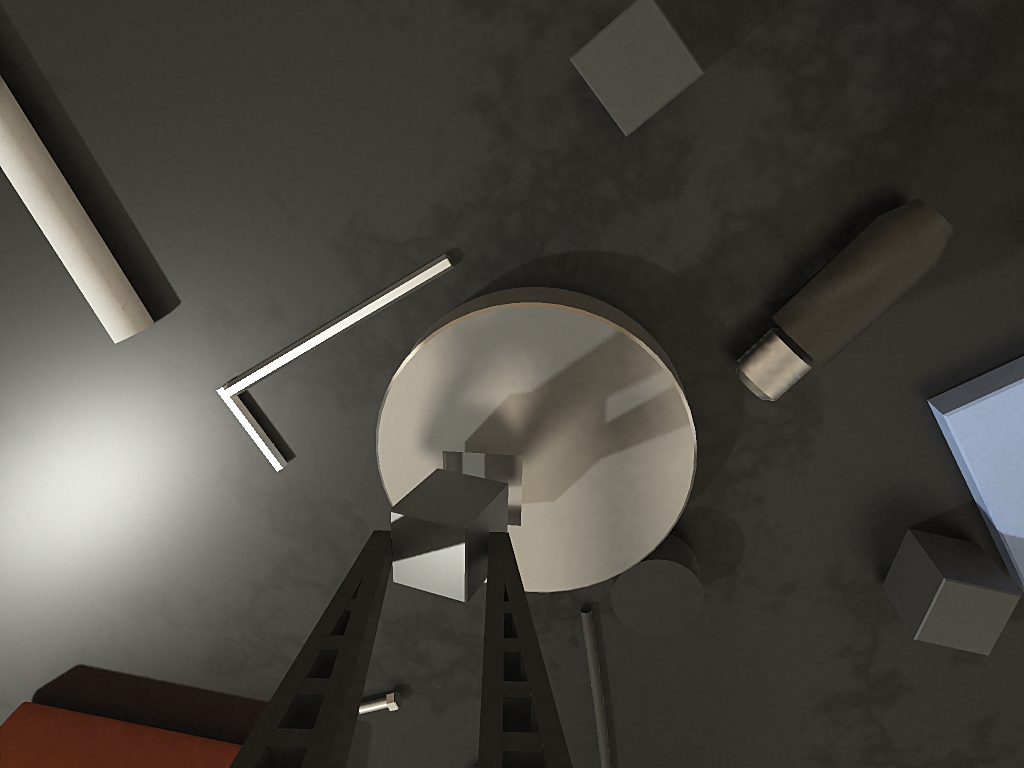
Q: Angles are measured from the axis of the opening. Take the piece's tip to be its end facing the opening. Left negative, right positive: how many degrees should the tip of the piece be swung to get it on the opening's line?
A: -17.1°
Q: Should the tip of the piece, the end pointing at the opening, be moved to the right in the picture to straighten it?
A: No
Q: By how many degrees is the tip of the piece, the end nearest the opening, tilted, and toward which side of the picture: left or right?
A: 17.1° to the right
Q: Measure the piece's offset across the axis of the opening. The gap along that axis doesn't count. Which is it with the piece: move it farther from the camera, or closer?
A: Move it closer to the camera, 0.8 mm.
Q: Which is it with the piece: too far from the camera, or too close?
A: Too far from the camera, 0.8 mm.
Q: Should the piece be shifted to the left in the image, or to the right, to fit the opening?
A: It should be shifted to the right.
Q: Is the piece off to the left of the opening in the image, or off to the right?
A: It's off to the left.
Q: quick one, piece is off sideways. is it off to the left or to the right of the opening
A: to the left
